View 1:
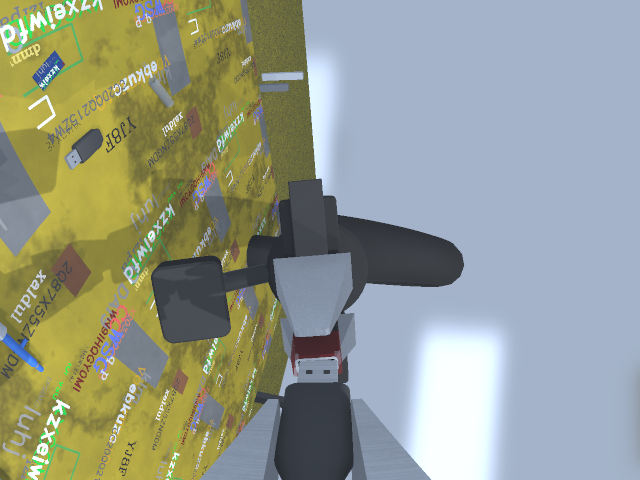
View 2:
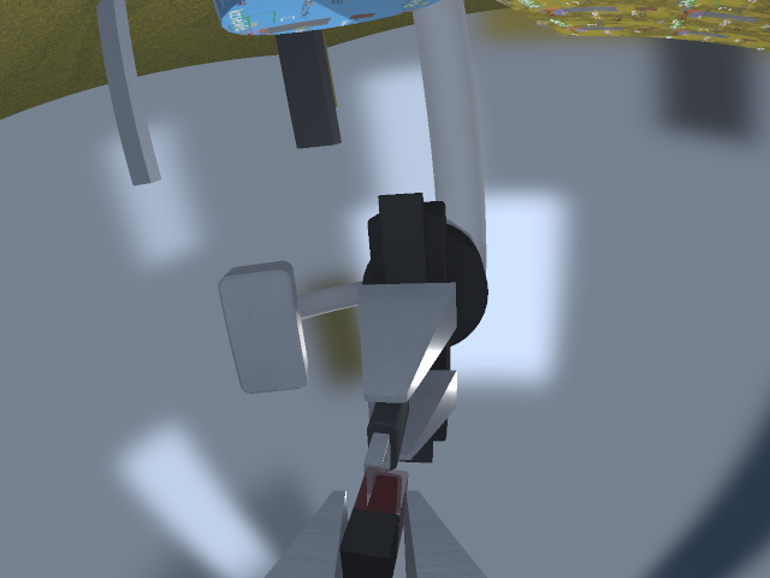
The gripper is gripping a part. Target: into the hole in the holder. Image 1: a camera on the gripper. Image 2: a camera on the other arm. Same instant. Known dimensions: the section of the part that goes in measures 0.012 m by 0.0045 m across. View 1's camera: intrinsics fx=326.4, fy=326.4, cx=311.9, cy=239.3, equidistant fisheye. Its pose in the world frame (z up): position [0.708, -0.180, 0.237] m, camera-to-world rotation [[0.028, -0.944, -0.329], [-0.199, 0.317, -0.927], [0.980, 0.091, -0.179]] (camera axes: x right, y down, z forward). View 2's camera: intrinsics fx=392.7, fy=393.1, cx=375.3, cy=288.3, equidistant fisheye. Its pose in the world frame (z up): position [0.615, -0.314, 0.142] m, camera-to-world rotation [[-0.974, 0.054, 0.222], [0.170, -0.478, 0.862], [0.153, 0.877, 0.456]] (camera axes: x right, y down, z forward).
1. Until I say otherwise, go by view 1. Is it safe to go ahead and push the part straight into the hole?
Not yet. Swing the part's rear end 3 degrees right, pivoting on its leading end. Move the part 1 mm left and 4 mm away from the camera. Then push it straight in.
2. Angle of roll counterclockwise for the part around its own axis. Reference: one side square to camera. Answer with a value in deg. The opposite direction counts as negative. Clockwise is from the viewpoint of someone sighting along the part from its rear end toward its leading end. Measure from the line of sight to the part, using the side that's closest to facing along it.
5
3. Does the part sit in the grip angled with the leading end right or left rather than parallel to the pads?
right
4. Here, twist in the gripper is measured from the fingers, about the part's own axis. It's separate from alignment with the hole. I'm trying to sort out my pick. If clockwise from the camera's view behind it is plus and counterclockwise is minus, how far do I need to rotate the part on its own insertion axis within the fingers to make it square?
3°
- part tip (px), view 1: [318, 365]
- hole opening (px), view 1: [316, 365]
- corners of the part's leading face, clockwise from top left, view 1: [299, 360], [337, 359], [337, 369], [300, 370]
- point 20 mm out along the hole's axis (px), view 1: [317, 408]
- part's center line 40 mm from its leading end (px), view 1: [312, 472]
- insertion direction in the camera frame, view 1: [0.01, -0.33, 0.94]
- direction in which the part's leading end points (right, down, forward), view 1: [0.05, -0.33, 0.94]
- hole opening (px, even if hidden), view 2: [386, 493]
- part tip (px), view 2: [373, 480]
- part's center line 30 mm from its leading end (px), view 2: [392, 409]
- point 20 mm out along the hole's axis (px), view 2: [399, 442]
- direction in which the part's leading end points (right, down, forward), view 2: [-0.20, 0.34, -0.92]
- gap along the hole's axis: 5 mm
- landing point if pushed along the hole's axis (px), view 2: [369, 493]
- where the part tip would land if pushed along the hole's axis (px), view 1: [318, 355]
